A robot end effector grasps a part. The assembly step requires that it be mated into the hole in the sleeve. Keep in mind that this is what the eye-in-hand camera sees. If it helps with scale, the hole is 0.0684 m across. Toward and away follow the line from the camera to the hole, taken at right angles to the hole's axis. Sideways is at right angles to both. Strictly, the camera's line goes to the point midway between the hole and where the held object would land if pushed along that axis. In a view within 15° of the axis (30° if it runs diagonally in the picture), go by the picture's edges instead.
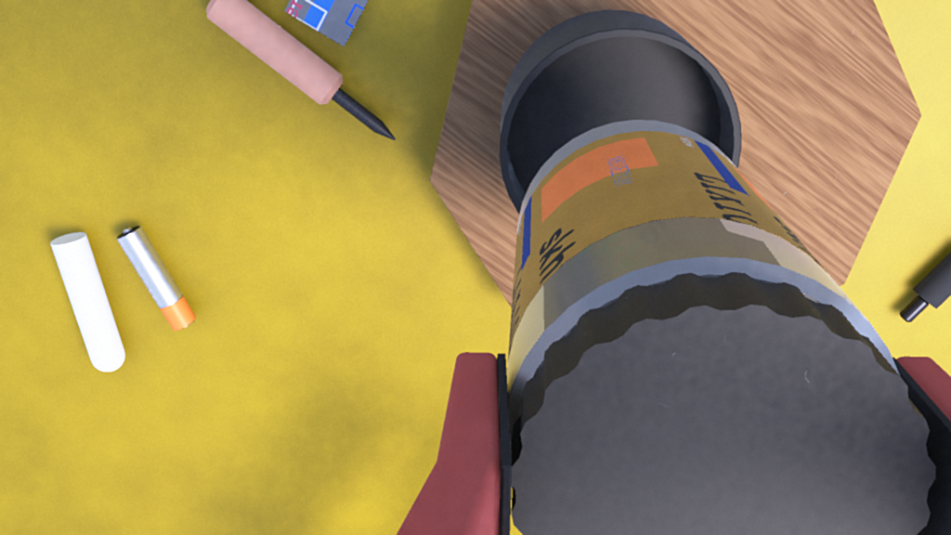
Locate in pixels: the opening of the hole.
(619, 151)
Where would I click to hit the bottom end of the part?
(633, 233)
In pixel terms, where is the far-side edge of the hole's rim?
(655, 248)
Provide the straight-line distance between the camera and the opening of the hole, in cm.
27.4 cm
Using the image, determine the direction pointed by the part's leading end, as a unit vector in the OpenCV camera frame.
[0.07, -0.35, 0.94]
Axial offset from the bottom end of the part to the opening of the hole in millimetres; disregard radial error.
40 mm
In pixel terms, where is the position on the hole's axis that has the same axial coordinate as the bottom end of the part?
(636, 193)
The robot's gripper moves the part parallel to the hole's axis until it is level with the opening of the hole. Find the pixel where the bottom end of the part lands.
(617, 186)
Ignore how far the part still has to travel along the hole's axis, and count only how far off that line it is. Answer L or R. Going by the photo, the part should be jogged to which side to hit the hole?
R
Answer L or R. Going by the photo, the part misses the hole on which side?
L
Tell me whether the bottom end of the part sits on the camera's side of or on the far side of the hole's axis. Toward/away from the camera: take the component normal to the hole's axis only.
far side
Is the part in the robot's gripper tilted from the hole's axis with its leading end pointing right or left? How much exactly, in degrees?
0.4° right
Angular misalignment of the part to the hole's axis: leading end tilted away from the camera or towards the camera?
away
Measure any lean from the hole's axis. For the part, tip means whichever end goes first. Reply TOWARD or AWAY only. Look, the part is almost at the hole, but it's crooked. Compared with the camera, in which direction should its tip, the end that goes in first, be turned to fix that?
TOWARD
